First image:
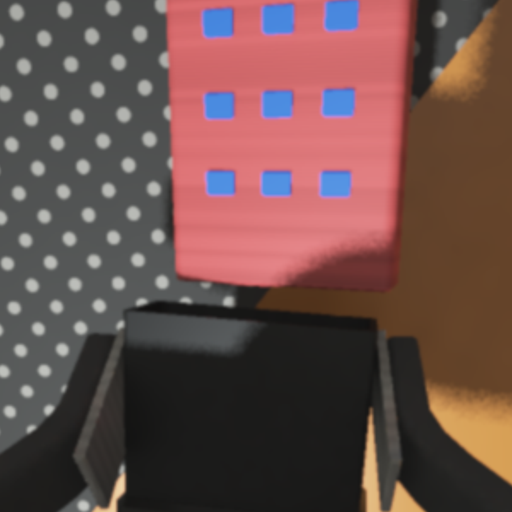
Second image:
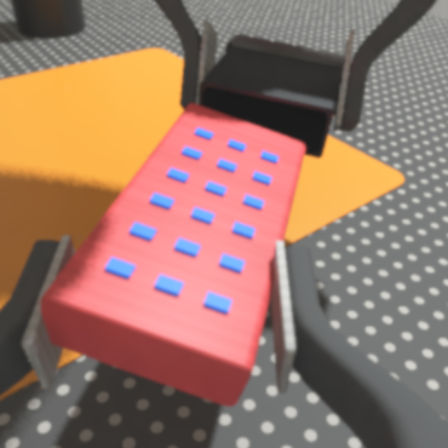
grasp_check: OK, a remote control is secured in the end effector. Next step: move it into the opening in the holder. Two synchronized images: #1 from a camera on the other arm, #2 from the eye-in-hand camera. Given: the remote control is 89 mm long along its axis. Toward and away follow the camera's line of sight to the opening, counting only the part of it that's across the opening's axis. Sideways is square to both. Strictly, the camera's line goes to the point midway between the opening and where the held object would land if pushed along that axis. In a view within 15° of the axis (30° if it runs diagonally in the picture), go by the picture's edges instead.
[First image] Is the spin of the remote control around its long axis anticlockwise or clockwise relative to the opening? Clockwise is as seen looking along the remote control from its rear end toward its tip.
clockwise

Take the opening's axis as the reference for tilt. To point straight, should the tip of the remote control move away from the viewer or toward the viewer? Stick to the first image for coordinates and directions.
toward

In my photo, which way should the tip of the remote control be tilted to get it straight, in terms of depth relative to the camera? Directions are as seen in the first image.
Toward the camera

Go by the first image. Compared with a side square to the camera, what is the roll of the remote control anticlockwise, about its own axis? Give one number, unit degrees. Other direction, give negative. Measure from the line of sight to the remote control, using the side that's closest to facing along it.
-16

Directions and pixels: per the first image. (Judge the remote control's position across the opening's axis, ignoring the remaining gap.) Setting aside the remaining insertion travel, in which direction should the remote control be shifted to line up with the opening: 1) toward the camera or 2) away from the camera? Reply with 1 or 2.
1

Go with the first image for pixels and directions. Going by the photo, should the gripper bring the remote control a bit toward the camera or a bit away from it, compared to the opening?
A bit toward the camera, 4.9 mm.

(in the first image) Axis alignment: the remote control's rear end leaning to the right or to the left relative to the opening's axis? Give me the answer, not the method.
left

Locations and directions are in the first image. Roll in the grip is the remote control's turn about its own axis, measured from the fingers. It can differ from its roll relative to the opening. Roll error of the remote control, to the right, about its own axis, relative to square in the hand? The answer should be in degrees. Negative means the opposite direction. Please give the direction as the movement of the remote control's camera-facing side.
-13

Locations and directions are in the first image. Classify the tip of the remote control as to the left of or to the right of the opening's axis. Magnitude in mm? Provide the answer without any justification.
5.2 mm right

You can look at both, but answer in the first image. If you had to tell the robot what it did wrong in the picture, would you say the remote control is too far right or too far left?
I'd say it's too far right.
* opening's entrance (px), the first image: (256, 314)
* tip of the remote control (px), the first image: (287, 282)
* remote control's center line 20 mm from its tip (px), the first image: (289, 167)
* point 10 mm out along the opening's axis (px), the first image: (259, 257)
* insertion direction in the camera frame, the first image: [-0.07, 0.97, 0.23]
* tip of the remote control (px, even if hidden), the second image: (242, 141)
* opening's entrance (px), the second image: (261, 120)
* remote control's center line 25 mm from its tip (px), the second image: (224, 180)
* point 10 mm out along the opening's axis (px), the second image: (254, 134)
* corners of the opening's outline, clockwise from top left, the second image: (203, 85), (329, 112), (318, 154), (201, 128)
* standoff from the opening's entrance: 5.6 mm
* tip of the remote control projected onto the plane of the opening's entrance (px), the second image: (246, 133)
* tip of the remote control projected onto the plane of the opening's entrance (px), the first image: (285, 312)
